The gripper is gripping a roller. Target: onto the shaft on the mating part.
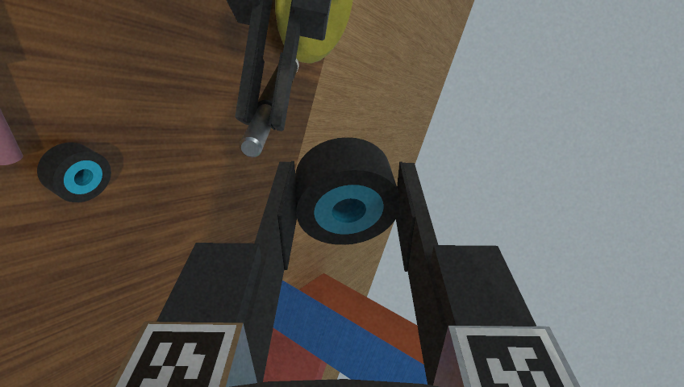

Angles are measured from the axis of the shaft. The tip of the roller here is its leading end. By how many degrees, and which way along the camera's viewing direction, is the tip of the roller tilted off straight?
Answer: 6° toward the camera
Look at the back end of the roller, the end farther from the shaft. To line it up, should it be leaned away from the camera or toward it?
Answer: Toward it
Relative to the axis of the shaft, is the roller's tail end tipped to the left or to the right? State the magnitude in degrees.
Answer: 9° right
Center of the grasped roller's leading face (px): (342,175)
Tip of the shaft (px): (249,148)
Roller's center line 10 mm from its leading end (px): (346,194)
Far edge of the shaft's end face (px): (248,156)
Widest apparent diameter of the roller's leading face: 95 px
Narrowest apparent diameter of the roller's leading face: 72 px
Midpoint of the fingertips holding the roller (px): (346,187)
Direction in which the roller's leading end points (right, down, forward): [-0.11, -0.68, 0.73]
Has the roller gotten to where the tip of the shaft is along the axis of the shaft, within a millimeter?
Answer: No
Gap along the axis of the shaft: 11.9 mm
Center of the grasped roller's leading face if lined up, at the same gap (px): (242,164)
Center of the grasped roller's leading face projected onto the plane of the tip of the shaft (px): (343,159)
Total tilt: 11°
